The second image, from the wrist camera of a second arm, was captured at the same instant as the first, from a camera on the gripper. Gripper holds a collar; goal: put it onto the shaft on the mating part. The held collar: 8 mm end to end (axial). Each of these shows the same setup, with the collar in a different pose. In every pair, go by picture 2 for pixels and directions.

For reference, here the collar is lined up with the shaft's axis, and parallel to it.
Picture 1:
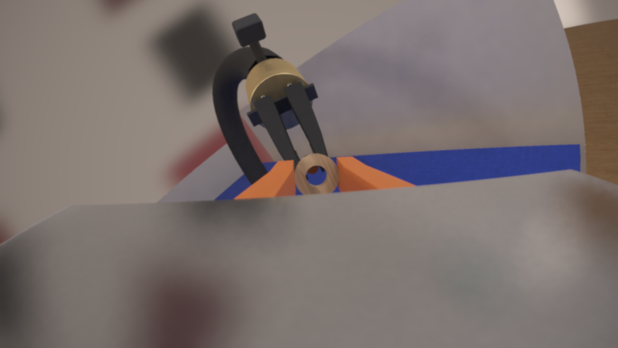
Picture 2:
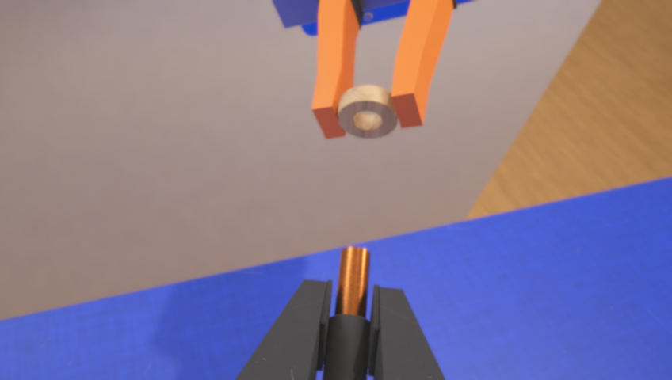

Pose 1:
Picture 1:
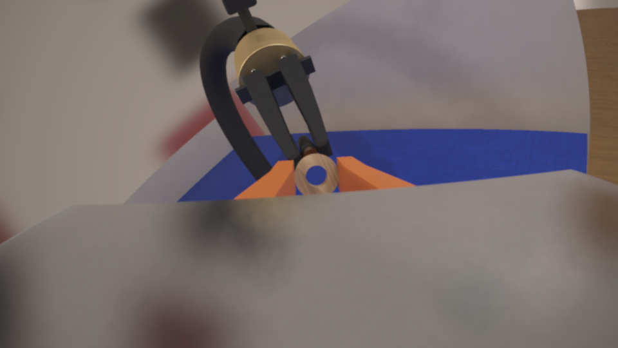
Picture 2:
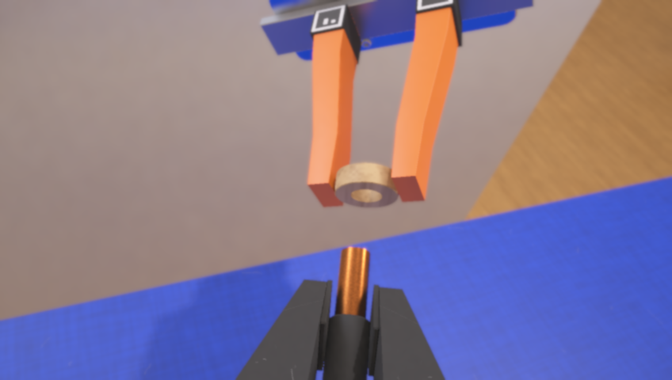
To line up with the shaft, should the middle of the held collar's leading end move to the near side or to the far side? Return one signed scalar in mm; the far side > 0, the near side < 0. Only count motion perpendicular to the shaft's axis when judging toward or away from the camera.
-6.4

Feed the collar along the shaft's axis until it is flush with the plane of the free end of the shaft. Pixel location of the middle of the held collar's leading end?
(361, 260)

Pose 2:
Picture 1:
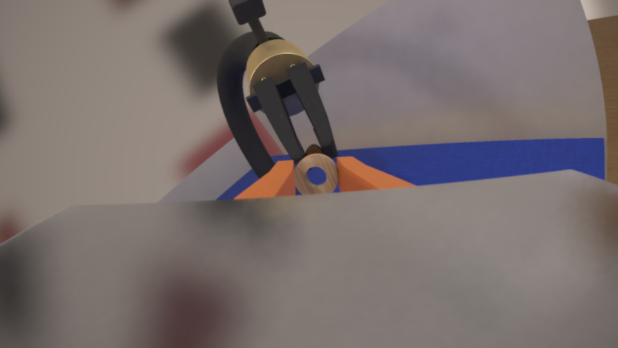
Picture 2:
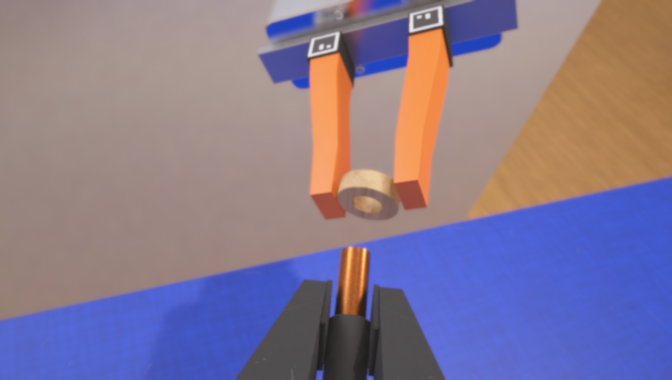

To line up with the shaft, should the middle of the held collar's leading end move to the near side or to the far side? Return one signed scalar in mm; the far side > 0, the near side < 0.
-9.6

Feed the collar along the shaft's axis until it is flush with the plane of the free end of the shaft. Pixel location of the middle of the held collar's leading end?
(362, 264)

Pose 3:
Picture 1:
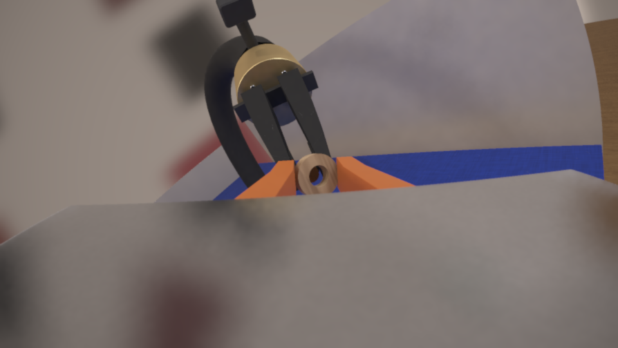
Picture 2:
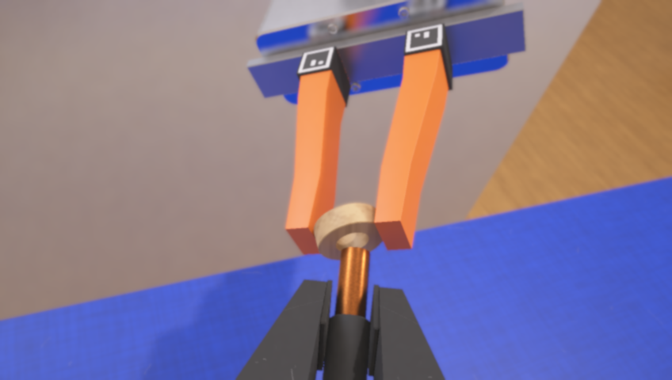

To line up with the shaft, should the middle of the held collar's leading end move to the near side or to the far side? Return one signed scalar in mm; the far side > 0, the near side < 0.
-0.8

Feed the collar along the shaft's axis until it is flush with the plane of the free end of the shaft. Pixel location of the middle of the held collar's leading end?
(351, 253)
